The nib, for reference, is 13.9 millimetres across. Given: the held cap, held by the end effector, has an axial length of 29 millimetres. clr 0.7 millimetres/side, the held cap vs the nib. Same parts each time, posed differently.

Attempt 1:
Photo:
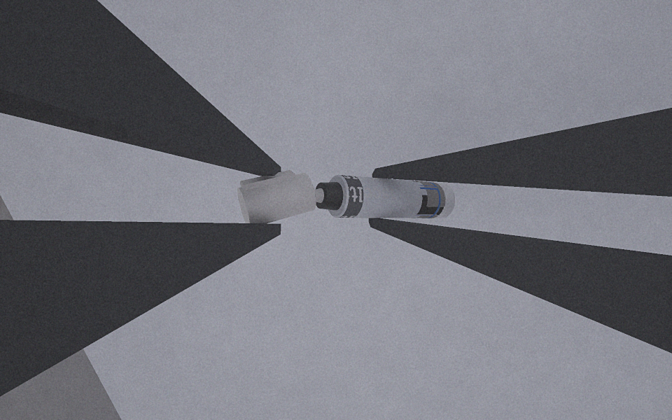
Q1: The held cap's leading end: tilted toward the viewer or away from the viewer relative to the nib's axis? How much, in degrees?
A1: 7° toward

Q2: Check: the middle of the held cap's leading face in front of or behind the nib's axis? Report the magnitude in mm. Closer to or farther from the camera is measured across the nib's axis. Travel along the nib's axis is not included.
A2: 5.4 mm in front
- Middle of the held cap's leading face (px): (308, 191)
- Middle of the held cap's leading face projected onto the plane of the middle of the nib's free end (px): (315, 191)

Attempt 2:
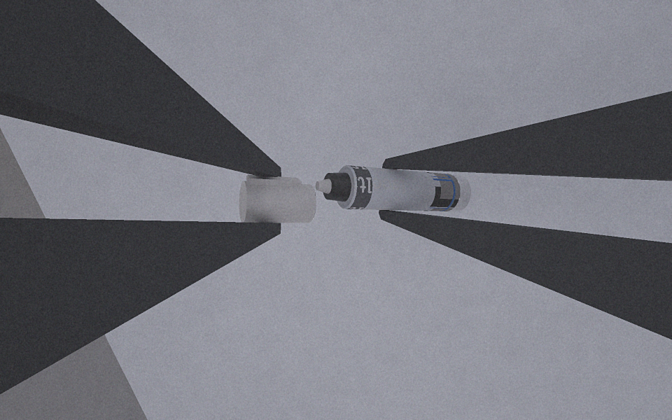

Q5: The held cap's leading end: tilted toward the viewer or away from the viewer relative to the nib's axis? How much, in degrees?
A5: 2° toward

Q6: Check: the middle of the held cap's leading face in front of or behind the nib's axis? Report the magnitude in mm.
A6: 1.4 mm in front
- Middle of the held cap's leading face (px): (309, 203)
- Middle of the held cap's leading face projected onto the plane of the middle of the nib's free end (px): (317, 203)

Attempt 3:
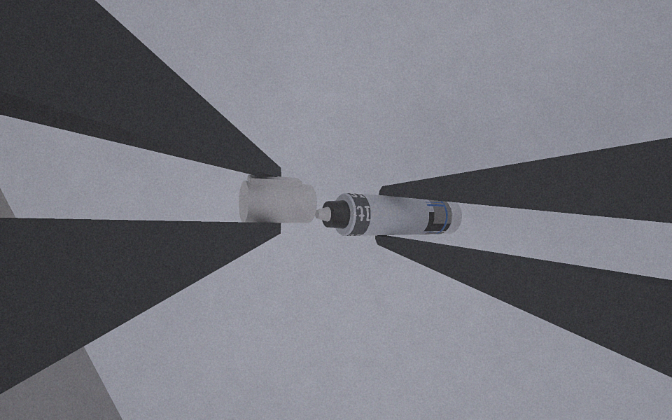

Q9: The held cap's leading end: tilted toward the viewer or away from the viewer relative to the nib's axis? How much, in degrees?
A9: 2° toward

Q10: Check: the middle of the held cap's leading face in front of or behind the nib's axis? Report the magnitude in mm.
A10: 2.8 mm in front
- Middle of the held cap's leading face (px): (309, 203)
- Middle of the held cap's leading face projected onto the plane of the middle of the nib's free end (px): (320, 204)

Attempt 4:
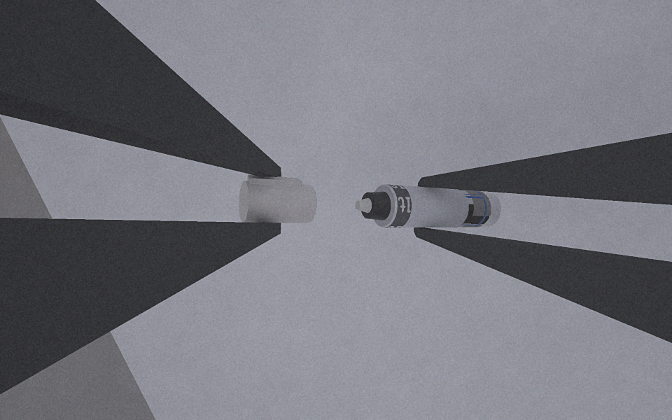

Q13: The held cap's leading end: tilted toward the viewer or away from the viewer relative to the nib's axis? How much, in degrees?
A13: 0°

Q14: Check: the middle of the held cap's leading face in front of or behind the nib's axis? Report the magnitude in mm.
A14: 6.9 mm behind
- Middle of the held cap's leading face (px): (309, 204)
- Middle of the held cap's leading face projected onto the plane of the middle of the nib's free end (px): (349, 205)

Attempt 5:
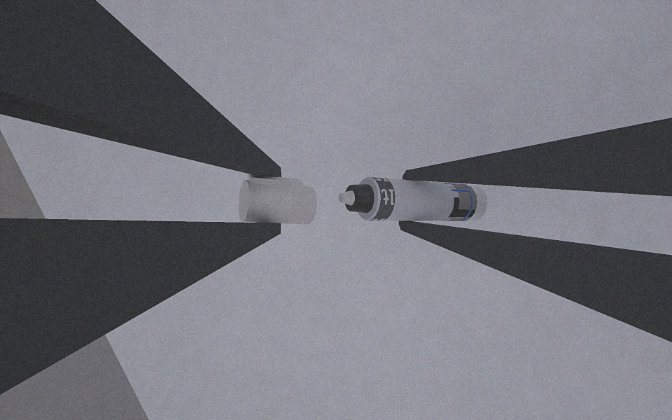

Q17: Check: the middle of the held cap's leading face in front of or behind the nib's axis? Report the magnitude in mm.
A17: 3.9 mm behind
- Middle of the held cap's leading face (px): (309, 205)
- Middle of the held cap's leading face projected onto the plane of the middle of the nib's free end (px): (336, 206)

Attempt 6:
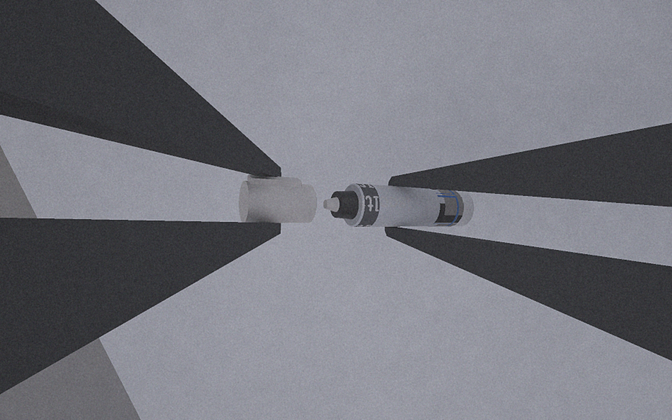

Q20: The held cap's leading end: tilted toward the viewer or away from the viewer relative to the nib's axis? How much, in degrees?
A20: 0°

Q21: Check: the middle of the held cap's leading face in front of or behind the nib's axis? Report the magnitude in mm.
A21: 0.0 mm
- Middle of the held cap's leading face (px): (309, 203)
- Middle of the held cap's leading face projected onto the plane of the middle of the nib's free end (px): (325, 204)

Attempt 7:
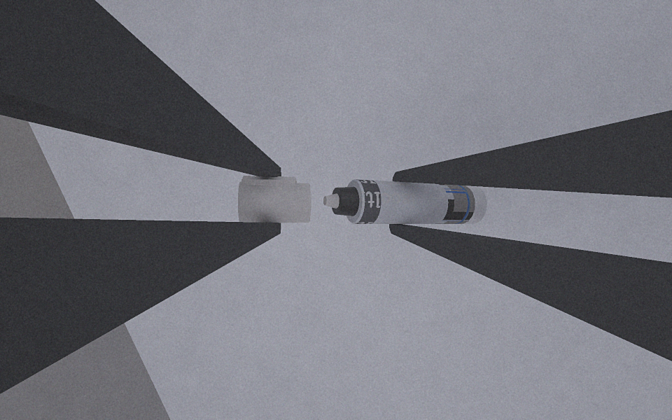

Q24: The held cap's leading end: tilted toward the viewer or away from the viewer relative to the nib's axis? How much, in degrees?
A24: 13° toward

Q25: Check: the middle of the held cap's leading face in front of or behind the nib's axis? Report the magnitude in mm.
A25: 2.4 mm in front
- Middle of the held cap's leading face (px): (309, 202)
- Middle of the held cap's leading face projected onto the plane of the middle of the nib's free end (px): (326, 203)

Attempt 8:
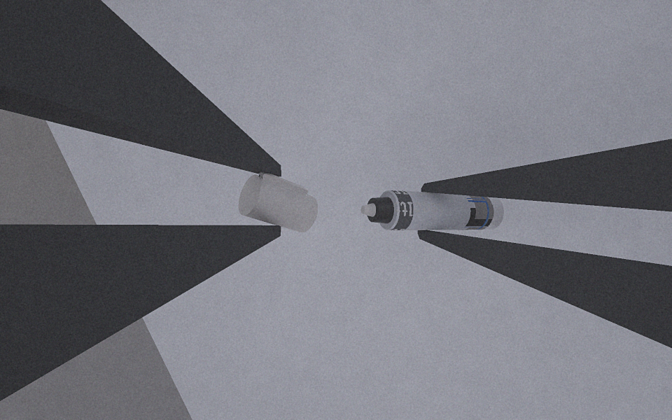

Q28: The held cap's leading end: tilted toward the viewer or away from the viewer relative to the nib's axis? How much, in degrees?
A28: 16° away

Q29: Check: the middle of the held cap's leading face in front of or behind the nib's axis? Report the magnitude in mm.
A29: 3.5 mm in front
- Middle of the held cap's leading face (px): (306, 214)
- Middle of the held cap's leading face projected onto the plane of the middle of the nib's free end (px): (366, 215)
